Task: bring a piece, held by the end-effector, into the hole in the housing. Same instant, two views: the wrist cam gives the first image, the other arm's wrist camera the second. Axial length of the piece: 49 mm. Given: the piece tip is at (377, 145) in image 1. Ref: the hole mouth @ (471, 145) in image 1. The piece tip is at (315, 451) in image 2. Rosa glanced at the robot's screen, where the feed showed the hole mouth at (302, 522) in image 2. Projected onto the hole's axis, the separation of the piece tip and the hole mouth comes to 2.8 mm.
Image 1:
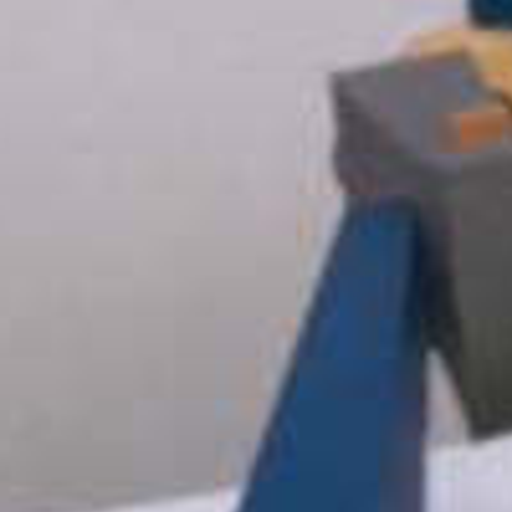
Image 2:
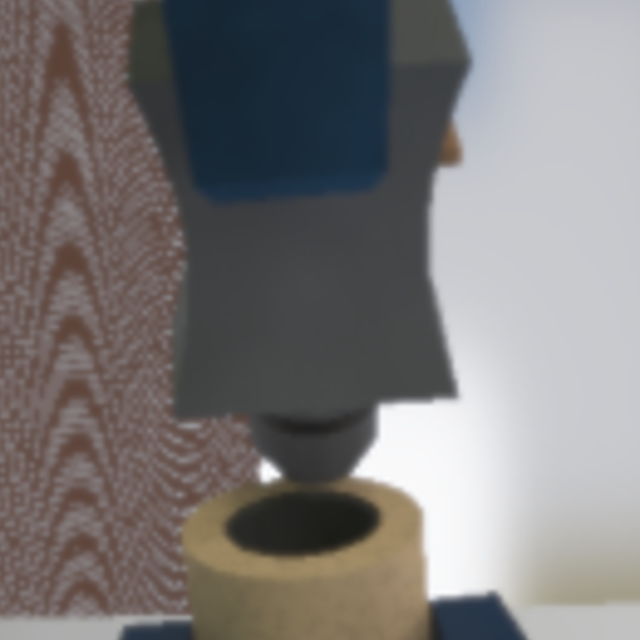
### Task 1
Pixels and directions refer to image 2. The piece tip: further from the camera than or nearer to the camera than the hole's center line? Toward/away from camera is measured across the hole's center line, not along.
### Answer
further
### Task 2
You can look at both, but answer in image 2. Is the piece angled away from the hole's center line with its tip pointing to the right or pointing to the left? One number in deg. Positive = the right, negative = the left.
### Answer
-1
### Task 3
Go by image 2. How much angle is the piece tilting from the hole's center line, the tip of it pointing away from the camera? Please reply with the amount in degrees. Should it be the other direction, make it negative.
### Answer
21
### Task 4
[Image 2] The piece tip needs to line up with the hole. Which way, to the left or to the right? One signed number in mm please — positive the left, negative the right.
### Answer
2
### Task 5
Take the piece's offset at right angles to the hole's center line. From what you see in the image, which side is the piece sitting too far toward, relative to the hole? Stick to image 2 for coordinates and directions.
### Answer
The right
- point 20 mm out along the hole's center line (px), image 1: (473, 208)
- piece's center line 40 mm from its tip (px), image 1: (505, 259)
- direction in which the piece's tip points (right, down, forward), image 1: [-0.36, -0.21, 0.91]
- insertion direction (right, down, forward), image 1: [0.00, -0.28, 0.96]
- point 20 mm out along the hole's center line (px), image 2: (285, 327)
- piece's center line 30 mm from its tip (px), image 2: (303, 211)
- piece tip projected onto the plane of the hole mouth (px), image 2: (318, 475)
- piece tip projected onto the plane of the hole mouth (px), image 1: (378, 137)
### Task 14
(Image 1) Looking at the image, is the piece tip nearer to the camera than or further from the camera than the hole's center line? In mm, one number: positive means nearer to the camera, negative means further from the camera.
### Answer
0
